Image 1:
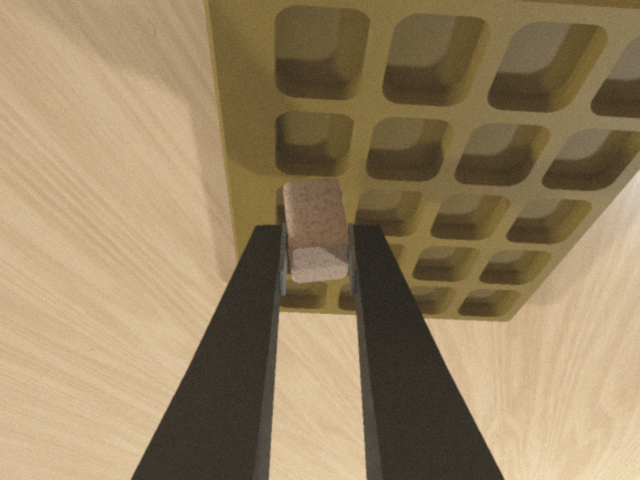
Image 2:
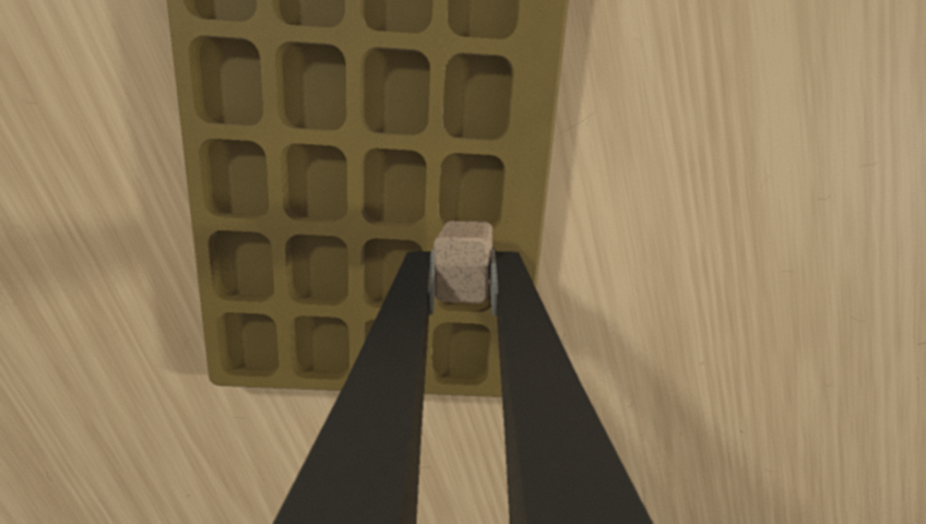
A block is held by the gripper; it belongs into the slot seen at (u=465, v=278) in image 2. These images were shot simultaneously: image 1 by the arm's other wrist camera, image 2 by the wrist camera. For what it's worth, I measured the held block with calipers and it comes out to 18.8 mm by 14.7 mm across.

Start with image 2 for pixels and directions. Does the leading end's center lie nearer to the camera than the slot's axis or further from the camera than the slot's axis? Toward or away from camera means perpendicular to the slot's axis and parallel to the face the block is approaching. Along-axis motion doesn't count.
nearer

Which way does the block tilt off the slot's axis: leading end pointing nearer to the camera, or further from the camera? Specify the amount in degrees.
1° further

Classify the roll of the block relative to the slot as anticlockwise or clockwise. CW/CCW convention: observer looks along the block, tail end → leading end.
anticlockwise

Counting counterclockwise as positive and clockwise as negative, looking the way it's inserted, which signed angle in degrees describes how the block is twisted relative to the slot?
4°

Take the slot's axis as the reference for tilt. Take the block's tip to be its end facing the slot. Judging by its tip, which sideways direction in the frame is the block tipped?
Right

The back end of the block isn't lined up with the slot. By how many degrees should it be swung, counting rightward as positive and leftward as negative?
+8°
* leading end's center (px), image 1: (311, 199)
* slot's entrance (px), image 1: (313, 146)
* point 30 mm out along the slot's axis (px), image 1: (310, 243)
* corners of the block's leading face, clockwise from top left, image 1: (285, 182), (336, 177), (335, 215), (288, 220)
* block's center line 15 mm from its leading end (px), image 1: (317, 246)
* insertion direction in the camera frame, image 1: [0.02, -0.84, 0.54]
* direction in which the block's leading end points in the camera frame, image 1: [-0.12, -0.84, 0.54]
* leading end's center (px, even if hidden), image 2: (468, 250)
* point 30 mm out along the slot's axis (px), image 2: (468, 314)
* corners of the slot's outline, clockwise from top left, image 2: (437, 241), (499, 244), (493, 313), (433, 310)
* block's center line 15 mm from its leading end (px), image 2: (462, 265)
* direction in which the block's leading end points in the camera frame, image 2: [0.12, -0.30, 0.95]
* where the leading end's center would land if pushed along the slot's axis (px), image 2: (467, 243)
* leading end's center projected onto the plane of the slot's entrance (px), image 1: (312, 175)

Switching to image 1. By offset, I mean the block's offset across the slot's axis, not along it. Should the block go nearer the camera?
Yes

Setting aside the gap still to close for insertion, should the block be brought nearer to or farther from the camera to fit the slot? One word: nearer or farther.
nearer
